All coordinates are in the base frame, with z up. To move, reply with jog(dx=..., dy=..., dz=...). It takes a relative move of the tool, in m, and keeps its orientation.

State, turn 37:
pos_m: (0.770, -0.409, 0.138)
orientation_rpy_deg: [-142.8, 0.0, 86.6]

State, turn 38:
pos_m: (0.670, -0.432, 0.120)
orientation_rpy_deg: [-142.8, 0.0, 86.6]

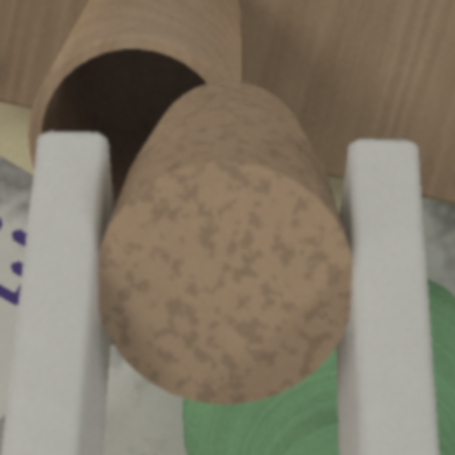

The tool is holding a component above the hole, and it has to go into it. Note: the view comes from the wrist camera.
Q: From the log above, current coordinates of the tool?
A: (0.670, -0.432, 0.120)

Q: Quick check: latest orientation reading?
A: [-142.8, 0.0, 86.6]
